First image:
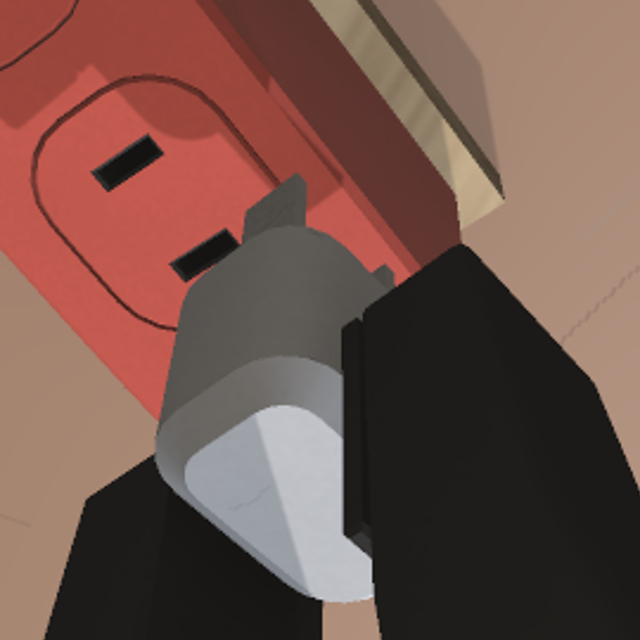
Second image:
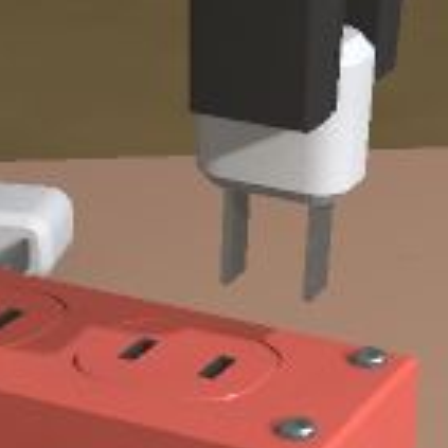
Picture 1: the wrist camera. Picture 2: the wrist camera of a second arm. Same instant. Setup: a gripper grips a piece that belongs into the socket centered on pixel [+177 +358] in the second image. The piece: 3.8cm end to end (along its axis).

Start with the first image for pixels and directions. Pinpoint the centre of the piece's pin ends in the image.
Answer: [320, 240]
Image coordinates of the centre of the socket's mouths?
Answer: [166, 210]
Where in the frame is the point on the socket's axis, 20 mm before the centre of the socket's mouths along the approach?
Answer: [131, 313]
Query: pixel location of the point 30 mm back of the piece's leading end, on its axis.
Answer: [316, 440]
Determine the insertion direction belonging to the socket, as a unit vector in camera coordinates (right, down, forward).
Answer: [0.05, -0.37, 0.93]
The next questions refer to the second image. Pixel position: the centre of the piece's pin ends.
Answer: [273, 286]
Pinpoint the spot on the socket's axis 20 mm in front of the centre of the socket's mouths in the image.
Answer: [176, 225]
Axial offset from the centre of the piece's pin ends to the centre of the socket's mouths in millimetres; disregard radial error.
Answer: 7.8 mm
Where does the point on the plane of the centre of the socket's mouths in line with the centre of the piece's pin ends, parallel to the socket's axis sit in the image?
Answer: [272, 335]
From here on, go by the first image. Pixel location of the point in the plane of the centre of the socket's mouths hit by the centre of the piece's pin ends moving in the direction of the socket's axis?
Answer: [324, 204]
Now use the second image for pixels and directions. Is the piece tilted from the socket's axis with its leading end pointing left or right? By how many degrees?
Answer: left, 2°
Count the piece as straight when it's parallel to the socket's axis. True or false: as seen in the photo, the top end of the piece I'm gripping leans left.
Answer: False
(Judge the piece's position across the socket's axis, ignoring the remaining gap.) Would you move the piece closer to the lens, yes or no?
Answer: Yes
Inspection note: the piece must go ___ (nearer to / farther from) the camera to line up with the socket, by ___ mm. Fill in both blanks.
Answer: Nearer to, 8.2 mm
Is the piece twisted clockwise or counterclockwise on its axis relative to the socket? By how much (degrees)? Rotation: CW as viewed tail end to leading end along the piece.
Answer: counterclockwise, 4°
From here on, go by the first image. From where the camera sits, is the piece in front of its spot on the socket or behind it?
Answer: in front
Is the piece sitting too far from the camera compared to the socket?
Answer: No
